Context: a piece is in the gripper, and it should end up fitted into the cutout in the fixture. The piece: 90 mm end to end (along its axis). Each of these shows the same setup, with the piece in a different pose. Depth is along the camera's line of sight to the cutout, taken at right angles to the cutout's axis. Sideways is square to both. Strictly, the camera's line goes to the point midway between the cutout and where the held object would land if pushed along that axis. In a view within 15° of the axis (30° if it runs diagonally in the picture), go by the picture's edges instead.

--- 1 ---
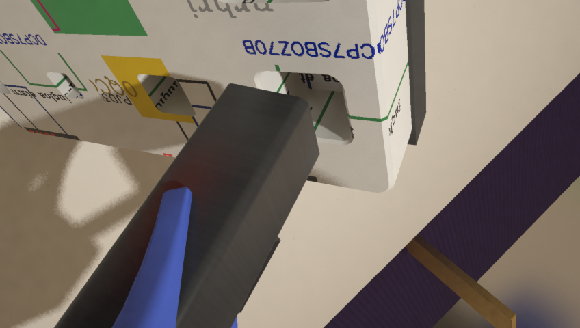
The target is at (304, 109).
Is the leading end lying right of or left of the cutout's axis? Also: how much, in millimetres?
Left, 5.7 mm

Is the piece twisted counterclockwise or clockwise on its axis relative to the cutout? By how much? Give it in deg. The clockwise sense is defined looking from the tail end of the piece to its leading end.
Clockwise, 5°

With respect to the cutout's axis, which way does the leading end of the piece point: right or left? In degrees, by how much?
Right, 1°

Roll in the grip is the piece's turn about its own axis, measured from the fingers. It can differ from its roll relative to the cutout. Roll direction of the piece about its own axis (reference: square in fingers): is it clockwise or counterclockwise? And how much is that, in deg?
Clockwise, 5°
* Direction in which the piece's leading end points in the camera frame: [0.42, -0.77, 0.48]
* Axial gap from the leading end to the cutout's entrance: 16.3 mm

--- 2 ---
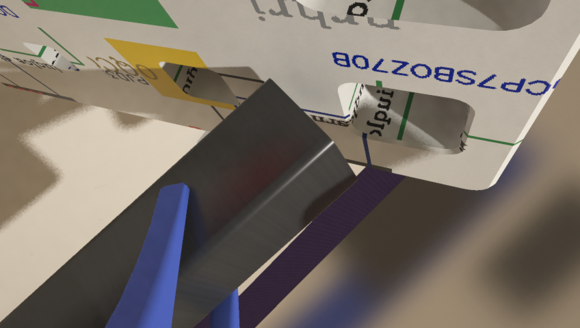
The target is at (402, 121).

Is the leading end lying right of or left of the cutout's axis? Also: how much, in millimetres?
Left, 18.0 mm

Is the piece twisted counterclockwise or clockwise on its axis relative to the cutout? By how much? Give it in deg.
Counterclockwise, 7°

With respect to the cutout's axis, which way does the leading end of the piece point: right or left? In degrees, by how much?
Right, 31°

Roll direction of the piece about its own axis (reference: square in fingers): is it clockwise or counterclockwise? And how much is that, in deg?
Clockwise, 11°
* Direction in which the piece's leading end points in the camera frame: [0.74, -0.67, -0.02]
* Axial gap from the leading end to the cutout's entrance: 8.7 mm

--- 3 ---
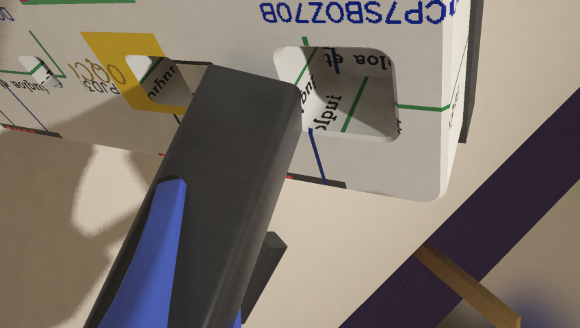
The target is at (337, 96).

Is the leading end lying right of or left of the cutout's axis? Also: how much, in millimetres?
Left, 16.4 mm

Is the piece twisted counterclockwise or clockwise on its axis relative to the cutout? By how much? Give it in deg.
Clockwise, 17°

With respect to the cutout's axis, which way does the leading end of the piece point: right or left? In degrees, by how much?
Left, 8°

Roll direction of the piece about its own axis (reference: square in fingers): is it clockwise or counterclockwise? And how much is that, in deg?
Clockwise, 16°
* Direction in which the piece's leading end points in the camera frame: [0.31, -0.88, 0.37]
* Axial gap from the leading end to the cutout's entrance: 3.3 mm

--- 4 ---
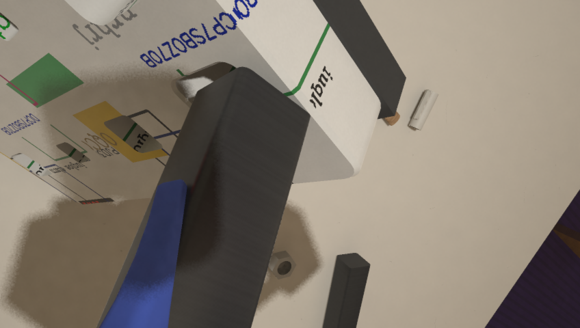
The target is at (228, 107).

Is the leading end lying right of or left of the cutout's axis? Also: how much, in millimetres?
Right, 5.3 mm

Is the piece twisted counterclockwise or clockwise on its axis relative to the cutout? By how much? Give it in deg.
Counterclockwise, 7°

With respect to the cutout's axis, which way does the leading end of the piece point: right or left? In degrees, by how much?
Left, 8°

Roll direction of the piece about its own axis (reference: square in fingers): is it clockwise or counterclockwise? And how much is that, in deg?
Counterclockwise, 30°
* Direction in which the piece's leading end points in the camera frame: [0.25, -0.87, 0.42]
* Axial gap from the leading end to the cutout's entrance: 3.7 mm

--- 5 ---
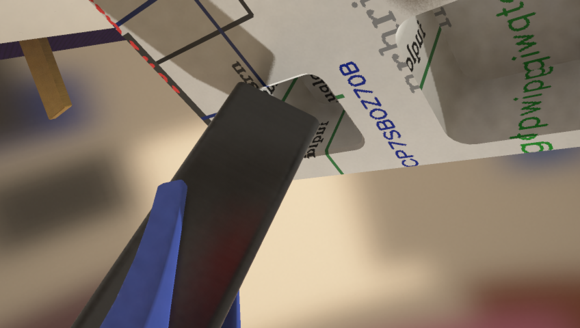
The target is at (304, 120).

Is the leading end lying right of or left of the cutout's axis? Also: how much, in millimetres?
Left, 7.4 mm

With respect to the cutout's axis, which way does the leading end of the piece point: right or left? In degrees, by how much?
0°

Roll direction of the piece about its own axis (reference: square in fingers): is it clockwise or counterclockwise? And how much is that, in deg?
Clockwise, 30°
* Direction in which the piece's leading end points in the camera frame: [0.38, -0.75, 0.54]
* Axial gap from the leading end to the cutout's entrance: 7.6 mm

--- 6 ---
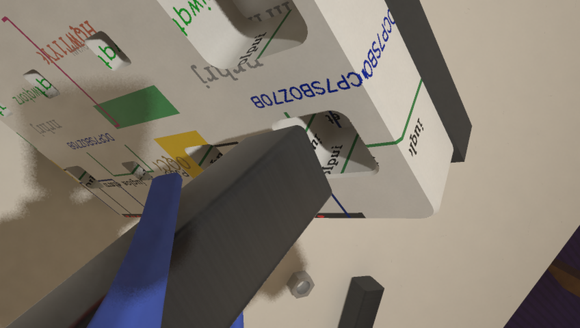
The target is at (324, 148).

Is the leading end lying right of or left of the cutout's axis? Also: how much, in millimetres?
Left, 7.8 mm

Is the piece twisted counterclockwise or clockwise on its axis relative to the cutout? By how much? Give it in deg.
Counterclockwise, 2°

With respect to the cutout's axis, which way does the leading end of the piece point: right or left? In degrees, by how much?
Right, 12°

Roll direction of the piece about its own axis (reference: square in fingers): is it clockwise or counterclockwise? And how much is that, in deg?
Counterclockwise, 22°
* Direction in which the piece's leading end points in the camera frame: [0.48, -0.48, 0.73]
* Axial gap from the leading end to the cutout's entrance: 13.5 mm
